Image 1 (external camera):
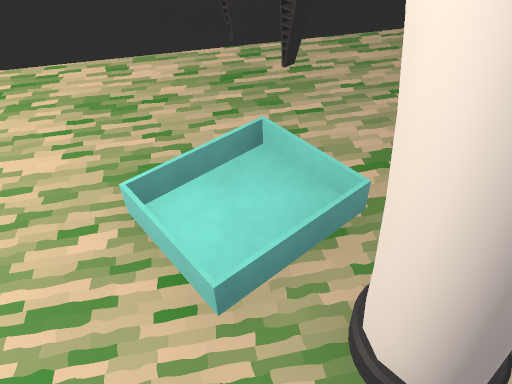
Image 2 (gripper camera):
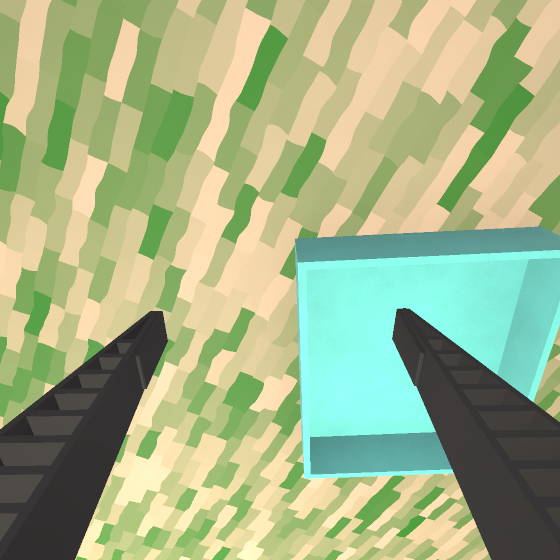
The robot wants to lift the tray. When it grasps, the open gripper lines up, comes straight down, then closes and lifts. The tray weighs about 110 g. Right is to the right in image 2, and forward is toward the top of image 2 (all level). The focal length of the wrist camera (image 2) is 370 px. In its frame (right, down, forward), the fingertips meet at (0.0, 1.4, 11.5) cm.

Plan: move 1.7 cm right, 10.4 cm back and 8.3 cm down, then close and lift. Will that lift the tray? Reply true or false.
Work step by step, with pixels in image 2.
Open fingertips: (250, 390) and (362, 389)
Their height above the table: 1.0 cm
Way in: clear.
The fingers overlap it by 2.2 cm from their tips.
Width at the pads: 0.3 cm
Once gripped, the pads press on it head-on.
Weight: about 110 g
Center of mass: (408, 358), 6.8 cm horizontally from the middle of where it's gripped
The pads can hold that.
Answer: true
